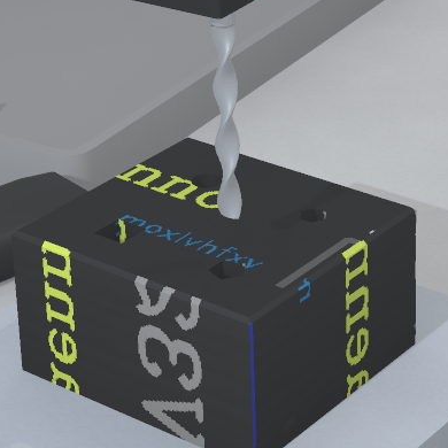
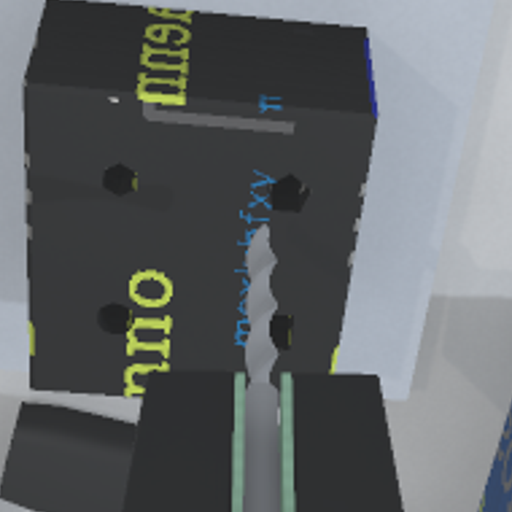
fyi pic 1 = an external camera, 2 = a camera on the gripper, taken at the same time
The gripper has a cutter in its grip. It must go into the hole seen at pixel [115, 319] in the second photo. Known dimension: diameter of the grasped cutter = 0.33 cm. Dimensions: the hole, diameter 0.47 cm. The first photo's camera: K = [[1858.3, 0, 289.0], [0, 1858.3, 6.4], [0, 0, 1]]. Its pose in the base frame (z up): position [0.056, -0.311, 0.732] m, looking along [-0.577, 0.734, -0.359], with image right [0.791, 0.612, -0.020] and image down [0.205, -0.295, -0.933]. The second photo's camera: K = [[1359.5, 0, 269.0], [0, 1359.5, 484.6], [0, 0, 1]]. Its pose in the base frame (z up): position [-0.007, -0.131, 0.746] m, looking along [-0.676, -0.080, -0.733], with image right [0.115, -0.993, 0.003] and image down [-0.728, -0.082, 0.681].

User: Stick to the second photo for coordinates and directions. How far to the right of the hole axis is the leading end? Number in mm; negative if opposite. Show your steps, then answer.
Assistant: Leading end at (262, 236), hole at (115, 319)
Gap along the axis ≈ 6.6 mm
Pushed straight in, it lands at (262, 205)
Its miss has a component of 137.6 px right
Scale that way ≈ 8.44 px/mm
Offset = 137.6 / 8.44 = 16.3 mm
Answer: 16.3
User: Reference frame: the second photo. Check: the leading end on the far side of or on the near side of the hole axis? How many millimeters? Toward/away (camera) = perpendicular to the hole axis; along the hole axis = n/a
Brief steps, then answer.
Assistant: The second photo: leading end at (262, 236), hole at (115, 319)
The first photo: leading end at (229, 214), hole at (206, 180)
Let g be the gap along the axis, d the offset away from the second photo's camera, and s the offset to the right in the second photo
s ≈ 16.3 mm
In the second photo it looks -11.4 mm out along the axis: 0.59 g + 0.8 d - 0.07 s = -11.4
In the first photo it looks -4.7 mm out along the axis: 0.9 g + 0.29 d - 0.34 s = -4.7
Solving: g = 6.6 mm, d = -17.7 mm
Answer: 17.7 mm to the near side
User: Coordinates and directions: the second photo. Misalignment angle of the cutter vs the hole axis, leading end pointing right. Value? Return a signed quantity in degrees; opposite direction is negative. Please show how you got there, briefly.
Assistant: Leading end at (262, 236)
30 mm back along its center line: (261, 409)
If it were straight, that would be at (261, 409)
The difference has a component of 0.0 px right
At about 10.5 px/mm, that's 0.0 / 10.5 = 0.0 mm
Its rear end leans asin(0.0 / 30) = 0° that way
Answer: 0
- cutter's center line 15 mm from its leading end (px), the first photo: (226, 113)
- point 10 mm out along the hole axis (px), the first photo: (204, 119)
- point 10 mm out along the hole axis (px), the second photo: (108, 369)
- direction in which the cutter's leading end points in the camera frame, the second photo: [0.00, -0.68, 0.73]
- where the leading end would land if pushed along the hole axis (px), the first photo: (231, 257)
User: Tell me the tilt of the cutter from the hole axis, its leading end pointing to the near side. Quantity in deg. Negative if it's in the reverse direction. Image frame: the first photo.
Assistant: 0
